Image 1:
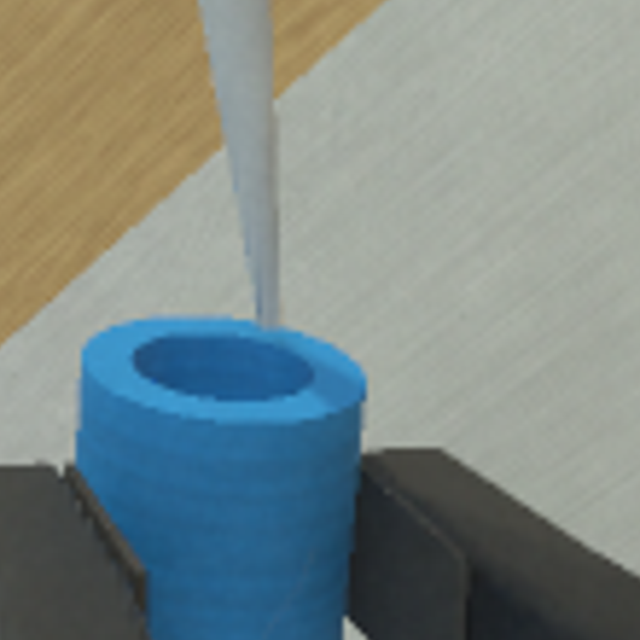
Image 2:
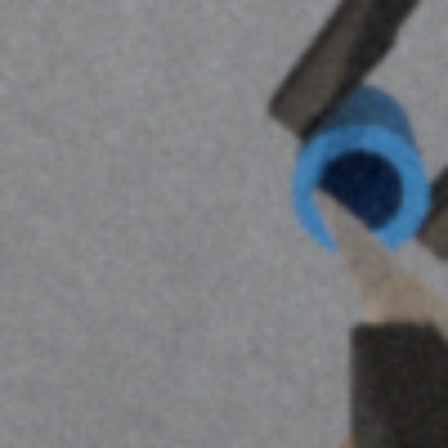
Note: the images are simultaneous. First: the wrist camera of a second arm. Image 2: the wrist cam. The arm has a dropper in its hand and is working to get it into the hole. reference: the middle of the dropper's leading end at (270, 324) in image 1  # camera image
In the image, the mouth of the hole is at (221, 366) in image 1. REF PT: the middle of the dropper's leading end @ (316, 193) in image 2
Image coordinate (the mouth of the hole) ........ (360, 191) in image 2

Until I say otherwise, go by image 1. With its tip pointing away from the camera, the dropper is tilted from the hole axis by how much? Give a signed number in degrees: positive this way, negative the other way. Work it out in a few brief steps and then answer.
If it were straight, the dropper would be seen about 69° from end-on
It's seen about 62° from end-on
Its back end leans 69 - 62 = 7° toward the camera, so its tip points away from the camera
So: 7
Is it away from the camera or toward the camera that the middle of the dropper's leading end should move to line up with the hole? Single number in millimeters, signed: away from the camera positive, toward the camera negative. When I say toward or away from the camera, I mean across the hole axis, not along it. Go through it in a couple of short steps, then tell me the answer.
Tip at (270, 324), hole at (221, 366)
Gap along the axis ≈ 1.6 mm
Pushed straight in, it lands at (268, 343)
Its miss has a component of 27.3 px away from the camera
Scale that way ≈ 4.73 px/mm
Offset = 27.3 / 4.73 = 5.8 mm
So: -5.8
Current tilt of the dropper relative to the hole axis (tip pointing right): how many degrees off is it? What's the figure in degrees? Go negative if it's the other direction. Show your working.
Tip at (270, 324)
20 mm back along its center line: (244, 90)
If it were straight, that would be at (289, 78)
The difference has a component of 44.1 px left
At about 13.8 px/mm, that's 44.1 / 13.8 = 3.2 mm
Its back end leans asin(3.2 / 20) = 9° that way, so its tip points right
So: 9
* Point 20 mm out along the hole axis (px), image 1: (240, 114)
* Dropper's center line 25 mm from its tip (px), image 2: (350, 237)
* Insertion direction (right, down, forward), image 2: [0.15, -0.12, 0.98]
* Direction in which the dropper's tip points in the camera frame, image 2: [-0.05, -0.19, 0.98]
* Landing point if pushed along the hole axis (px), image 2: (316, 191)
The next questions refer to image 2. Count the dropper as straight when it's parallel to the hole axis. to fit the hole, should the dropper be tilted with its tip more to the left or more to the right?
right
